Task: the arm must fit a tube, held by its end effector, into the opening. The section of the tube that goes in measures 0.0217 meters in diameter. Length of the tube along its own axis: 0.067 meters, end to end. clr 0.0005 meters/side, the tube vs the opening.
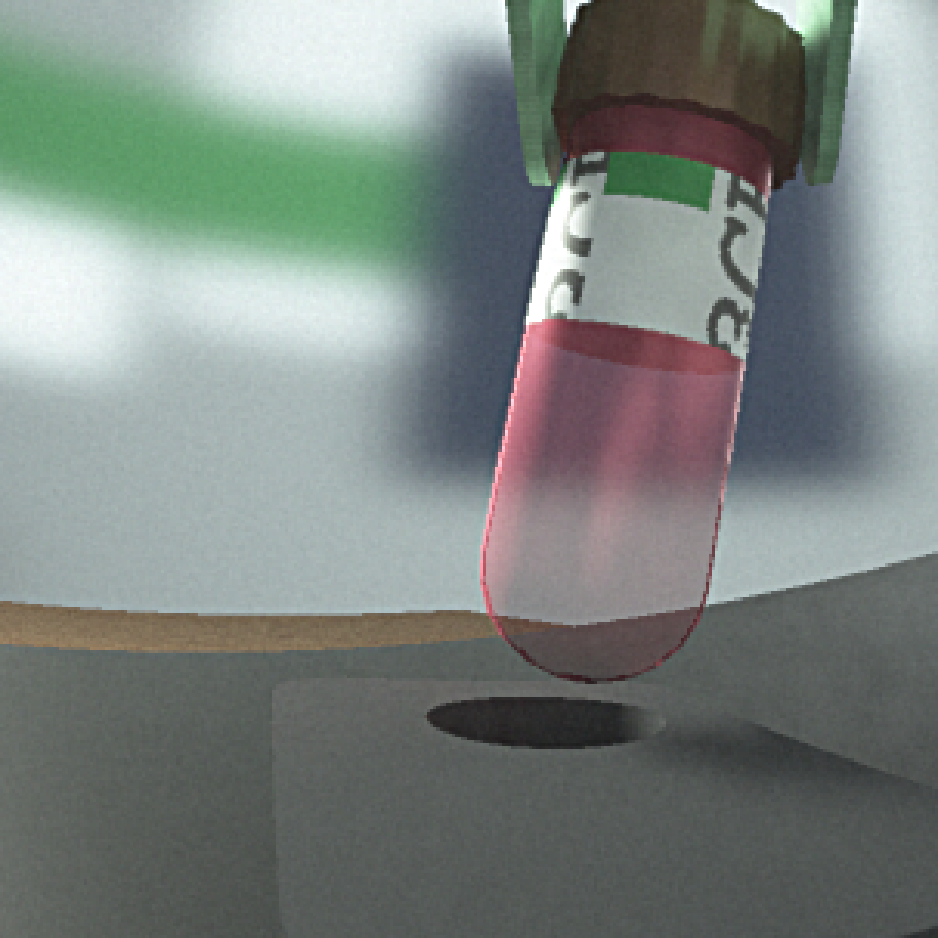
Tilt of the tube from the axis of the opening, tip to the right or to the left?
left
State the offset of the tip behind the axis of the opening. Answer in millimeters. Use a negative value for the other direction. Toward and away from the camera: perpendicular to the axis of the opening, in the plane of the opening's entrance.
-1.9
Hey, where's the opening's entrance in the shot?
(545, 719)
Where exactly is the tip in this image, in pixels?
(575, 678)
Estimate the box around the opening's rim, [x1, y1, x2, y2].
[426, 696, 665, 749]
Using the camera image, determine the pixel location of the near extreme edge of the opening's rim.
(543, 748)
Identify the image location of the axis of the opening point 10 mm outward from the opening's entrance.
(545, 622)
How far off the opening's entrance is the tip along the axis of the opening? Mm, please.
4.8 mm
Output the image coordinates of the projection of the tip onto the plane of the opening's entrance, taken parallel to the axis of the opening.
(575, 725)
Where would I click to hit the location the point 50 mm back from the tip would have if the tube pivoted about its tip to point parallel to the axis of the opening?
(585, 179)
